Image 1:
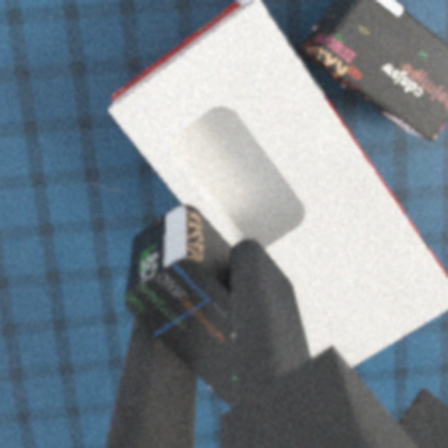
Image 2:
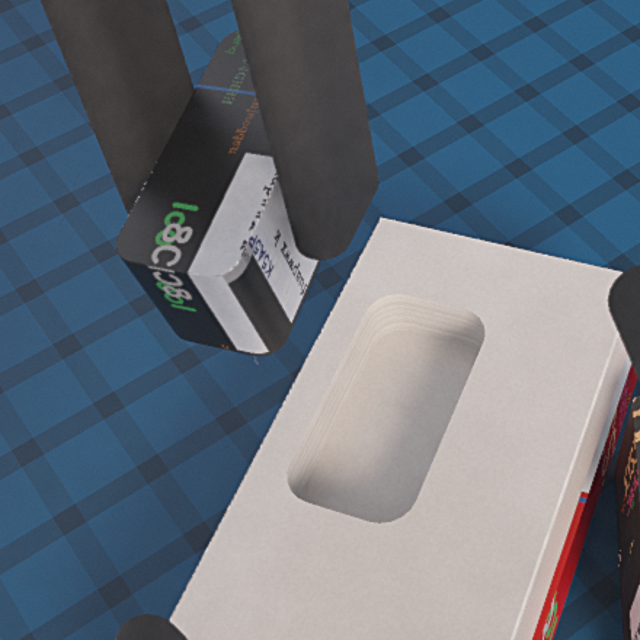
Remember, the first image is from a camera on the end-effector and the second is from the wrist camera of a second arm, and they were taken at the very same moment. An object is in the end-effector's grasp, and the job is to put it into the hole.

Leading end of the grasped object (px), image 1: (211, 278)
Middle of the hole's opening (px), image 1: (239, 181)
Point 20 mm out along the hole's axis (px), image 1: (242, 204)
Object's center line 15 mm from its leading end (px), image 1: (214, 318)
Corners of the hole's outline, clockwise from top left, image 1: (161, 143), (225, 97), (313, 217), (251, 258)
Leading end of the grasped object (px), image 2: (274, 231)
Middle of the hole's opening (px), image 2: (389, 400)
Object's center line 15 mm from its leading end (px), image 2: (243, 172)
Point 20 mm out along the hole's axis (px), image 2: (375, 333)
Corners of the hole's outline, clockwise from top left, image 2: (378, 287), (494, 316), (402, 532), (274, 492)
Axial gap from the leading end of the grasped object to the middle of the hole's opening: 45.2 mm
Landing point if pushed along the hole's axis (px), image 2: (320, 396)
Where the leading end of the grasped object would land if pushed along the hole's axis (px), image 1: (212, 210)
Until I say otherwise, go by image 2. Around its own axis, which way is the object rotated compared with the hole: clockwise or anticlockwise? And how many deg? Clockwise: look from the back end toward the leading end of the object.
1.4° anticlockwise
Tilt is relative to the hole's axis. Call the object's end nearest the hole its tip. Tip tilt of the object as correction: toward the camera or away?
As correction, the tip should be tilted 5.2° toward the camera.
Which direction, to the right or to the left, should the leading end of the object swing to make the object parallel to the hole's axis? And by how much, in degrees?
7.1° left
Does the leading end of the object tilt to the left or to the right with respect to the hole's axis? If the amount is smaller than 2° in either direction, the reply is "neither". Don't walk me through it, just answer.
Right
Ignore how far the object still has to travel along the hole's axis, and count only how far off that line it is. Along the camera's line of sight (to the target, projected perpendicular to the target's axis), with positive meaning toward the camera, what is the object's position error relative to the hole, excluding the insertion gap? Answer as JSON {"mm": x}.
{"mm": -4.6}
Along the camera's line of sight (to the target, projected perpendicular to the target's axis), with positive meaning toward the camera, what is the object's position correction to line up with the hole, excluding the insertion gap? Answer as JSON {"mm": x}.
{"mm": 4.6}
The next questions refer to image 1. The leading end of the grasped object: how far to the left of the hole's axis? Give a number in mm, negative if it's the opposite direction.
8.8
